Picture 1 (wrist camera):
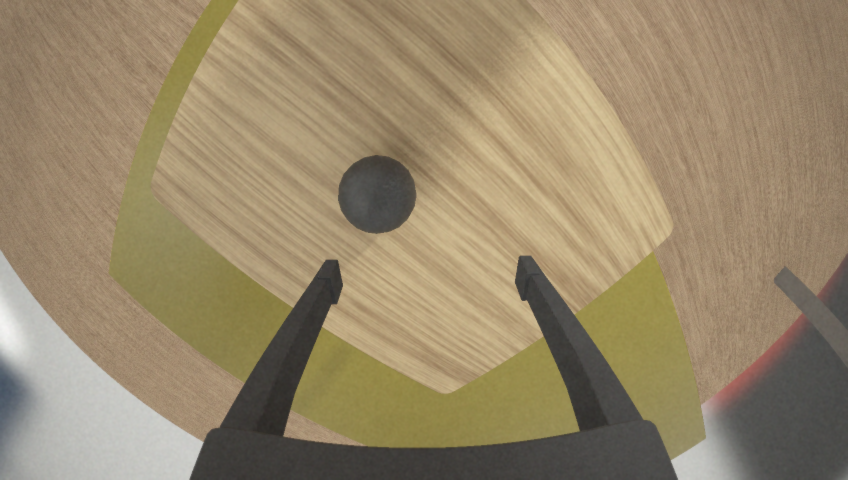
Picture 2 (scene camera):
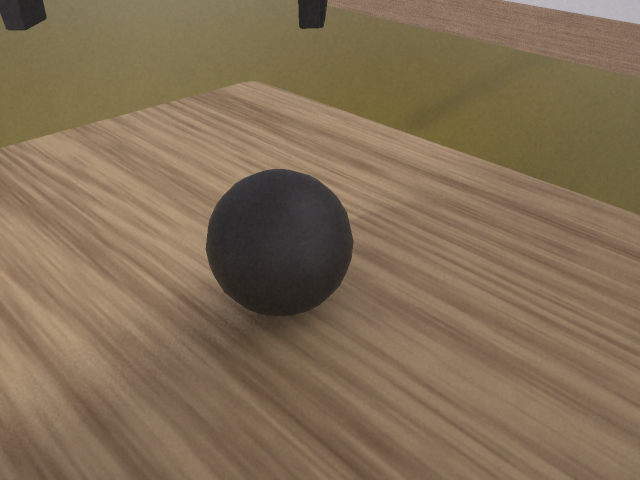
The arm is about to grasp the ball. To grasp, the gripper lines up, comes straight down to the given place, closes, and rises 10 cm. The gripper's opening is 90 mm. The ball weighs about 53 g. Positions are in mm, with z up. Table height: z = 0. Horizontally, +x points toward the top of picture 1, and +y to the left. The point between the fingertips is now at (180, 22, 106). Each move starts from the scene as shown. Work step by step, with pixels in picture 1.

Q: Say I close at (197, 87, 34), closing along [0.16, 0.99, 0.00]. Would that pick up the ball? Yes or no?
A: Open fingertips: (274, 183) and (397, 198)
Their height above the table: 34 mm
Way in: a finger hits the ball at (395, 214).
Answer: No

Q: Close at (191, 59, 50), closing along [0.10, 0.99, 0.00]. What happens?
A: Open fingertips: (303, 200) and (439, 212)
Their height above the table: 50 mm
Way in: clear.
The fingers overlap it by 5 mm from their tips.
They meet a corner or a slope.
That's too steep for friction to hold.
Answer: It slips out of the fingers as they lift.
